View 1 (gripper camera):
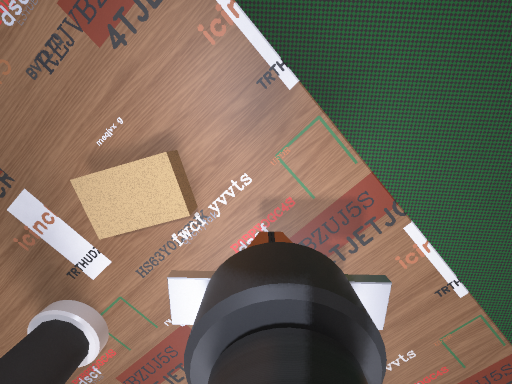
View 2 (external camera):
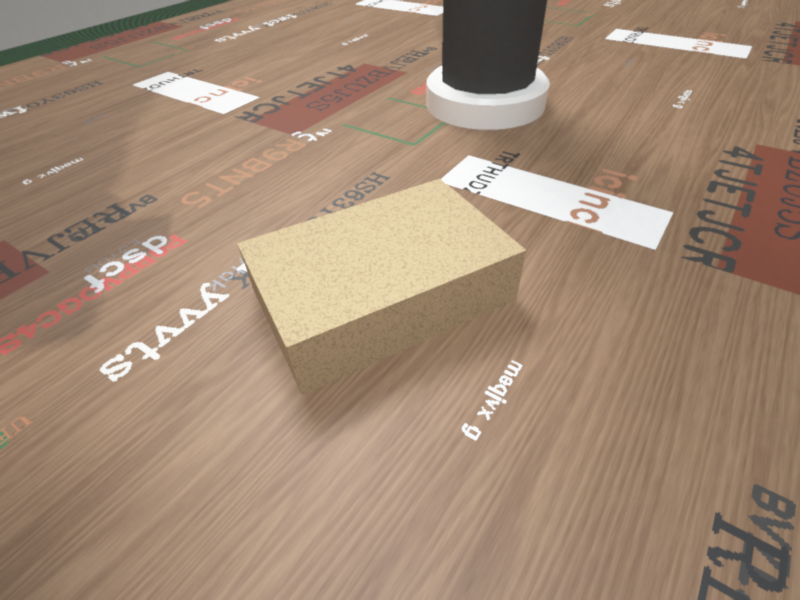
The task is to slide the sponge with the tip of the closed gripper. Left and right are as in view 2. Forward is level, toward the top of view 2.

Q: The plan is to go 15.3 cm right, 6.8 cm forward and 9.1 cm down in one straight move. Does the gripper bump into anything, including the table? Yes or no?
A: Yes
